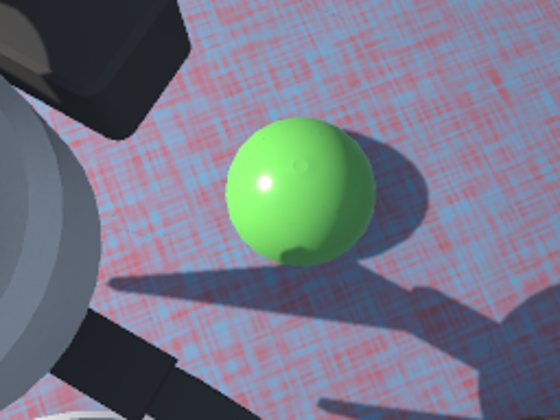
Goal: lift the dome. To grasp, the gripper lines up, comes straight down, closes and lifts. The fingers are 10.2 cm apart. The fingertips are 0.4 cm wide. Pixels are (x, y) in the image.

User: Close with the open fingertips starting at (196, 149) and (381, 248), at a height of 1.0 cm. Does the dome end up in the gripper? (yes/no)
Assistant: yes
